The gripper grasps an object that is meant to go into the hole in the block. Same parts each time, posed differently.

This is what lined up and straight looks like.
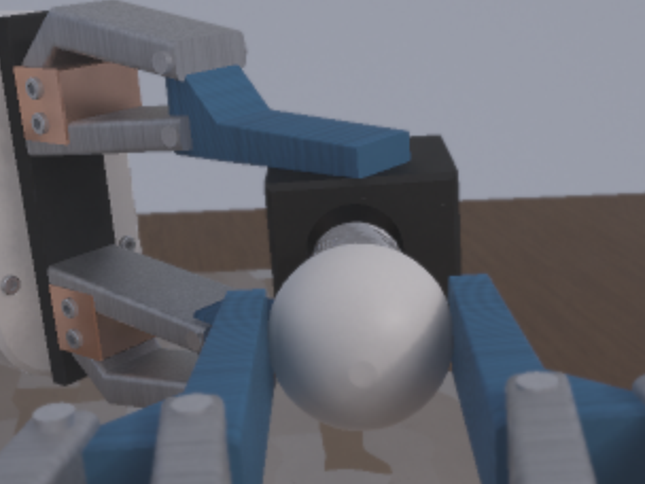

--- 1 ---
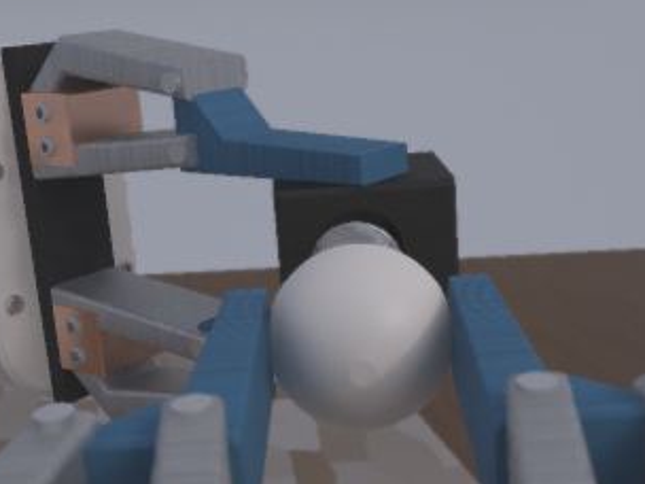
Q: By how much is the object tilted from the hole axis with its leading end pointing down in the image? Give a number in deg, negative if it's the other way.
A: -3

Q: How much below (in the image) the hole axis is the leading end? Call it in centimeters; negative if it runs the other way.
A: -0.3

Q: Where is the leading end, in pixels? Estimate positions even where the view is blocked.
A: [355, 265]

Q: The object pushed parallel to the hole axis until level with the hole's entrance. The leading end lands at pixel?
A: [349, 240]

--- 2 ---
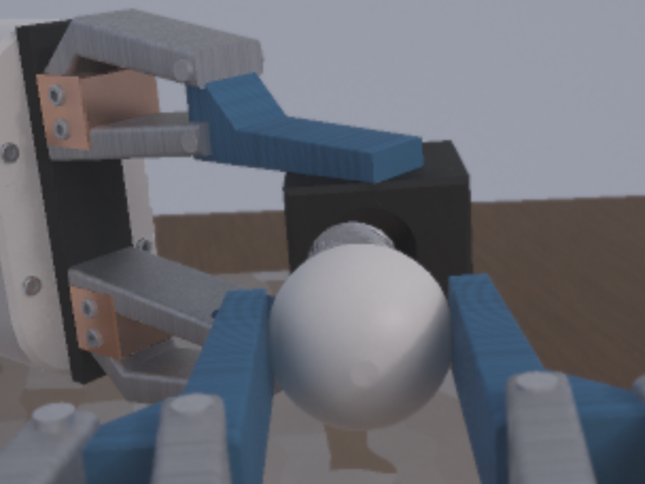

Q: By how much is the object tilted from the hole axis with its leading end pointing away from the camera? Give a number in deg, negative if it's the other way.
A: 0

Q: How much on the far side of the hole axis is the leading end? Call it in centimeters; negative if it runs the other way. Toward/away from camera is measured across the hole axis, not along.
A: -0.3

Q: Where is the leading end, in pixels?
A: [352, 265]

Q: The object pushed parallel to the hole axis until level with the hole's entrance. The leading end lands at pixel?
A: [350, 240]

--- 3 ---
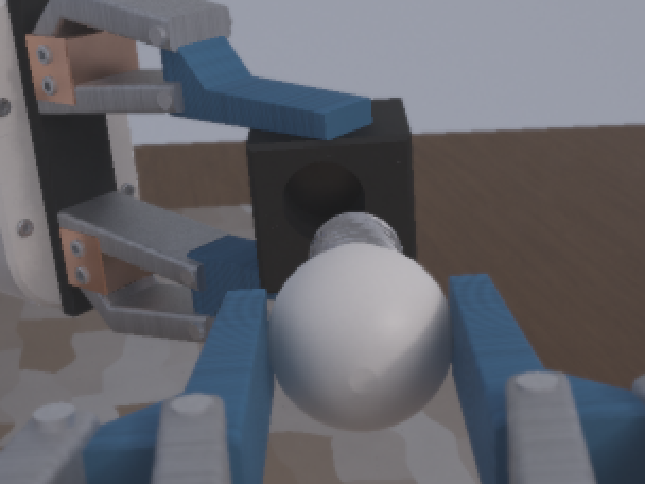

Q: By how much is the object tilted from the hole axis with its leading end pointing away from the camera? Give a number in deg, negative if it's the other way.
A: 0

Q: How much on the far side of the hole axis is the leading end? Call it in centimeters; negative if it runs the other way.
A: -0.5

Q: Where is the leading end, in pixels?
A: [355, 254]

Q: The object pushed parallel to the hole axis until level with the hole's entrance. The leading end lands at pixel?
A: [350, 179]

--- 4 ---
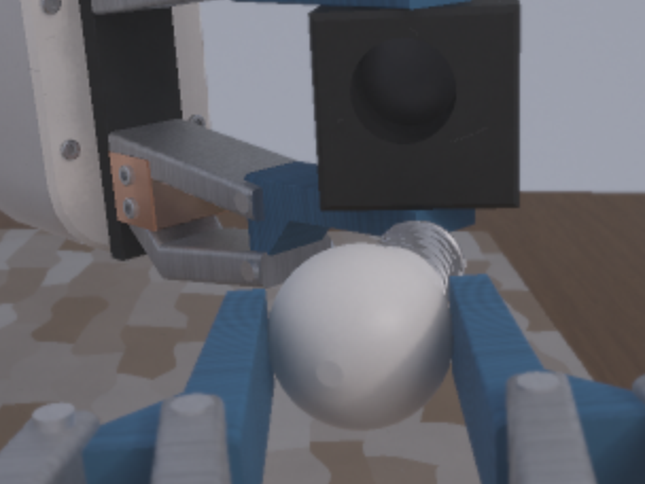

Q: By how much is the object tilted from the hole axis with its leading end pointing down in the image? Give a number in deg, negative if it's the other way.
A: -1

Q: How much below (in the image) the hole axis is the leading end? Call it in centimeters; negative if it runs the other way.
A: 3.0

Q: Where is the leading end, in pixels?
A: [420, 263]

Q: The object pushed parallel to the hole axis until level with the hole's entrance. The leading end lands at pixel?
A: [421, 257]

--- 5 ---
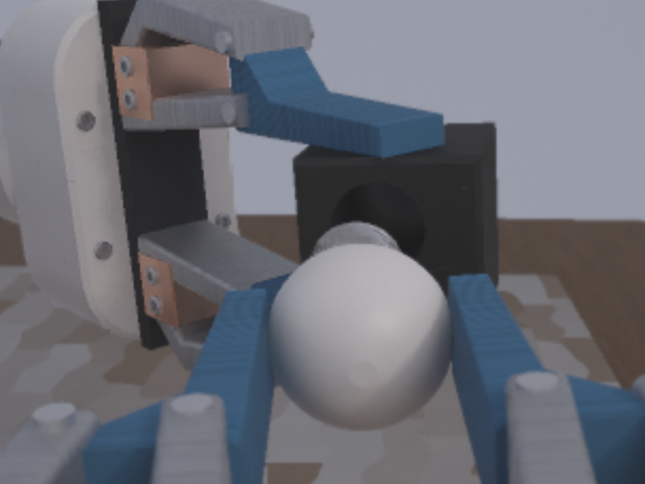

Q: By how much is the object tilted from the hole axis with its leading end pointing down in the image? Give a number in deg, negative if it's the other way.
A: 0

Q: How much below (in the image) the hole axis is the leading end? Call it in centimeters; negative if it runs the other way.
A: 0.3

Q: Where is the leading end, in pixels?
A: [355, 265]

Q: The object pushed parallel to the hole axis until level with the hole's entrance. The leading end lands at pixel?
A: [369, 244]

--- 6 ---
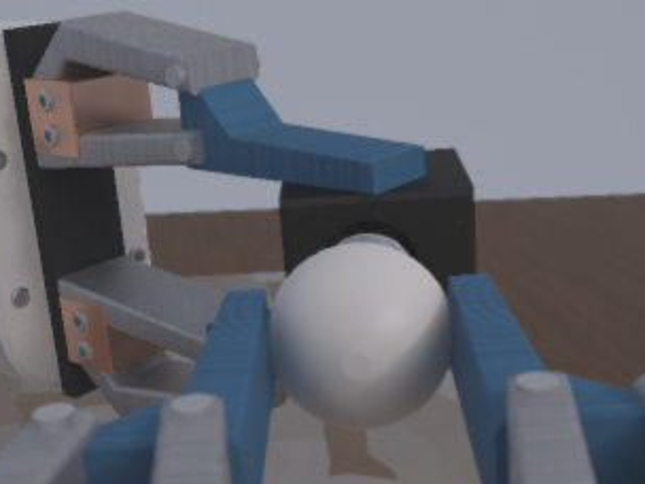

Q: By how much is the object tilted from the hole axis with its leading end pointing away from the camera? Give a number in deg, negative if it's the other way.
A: 4

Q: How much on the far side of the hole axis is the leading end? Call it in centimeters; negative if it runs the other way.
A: 0.0

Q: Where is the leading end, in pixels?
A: [368, 276]

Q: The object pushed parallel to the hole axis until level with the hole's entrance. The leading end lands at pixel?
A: [367, 266]

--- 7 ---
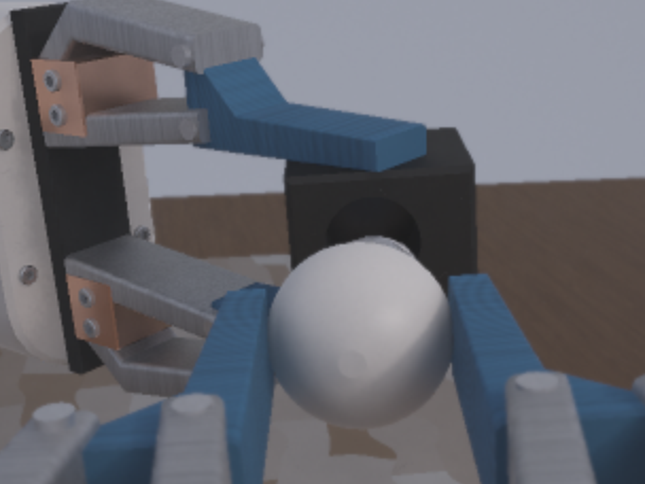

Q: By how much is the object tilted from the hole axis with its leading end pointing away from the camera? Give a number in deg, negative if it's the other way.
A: 6

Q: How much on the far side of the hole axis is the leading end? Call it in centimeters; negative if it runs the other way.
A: 0.3

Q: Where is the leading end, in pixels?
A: [375, 280]

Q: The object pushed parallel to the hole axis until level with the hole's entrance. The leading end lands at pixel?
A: [373, 258]
